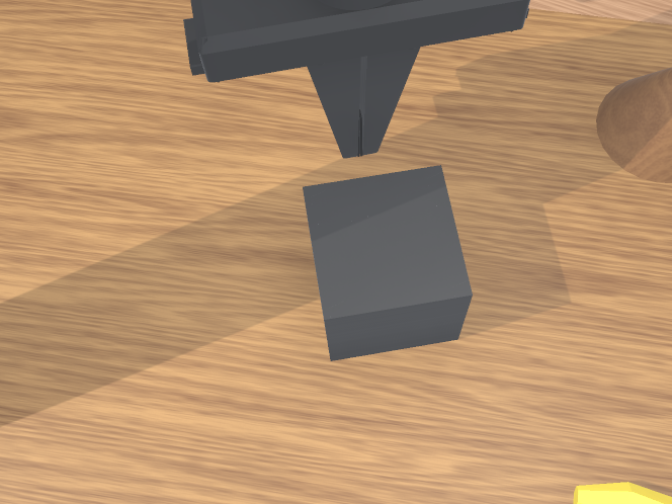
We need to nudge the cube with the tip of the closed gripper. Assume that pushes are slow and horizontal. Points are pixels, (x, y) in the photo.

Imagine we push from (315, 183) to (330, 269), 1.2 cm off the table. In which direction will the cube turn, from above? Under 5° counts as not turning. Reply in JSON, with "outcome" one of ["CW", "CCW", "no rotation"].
{"outcome": "CCW"}
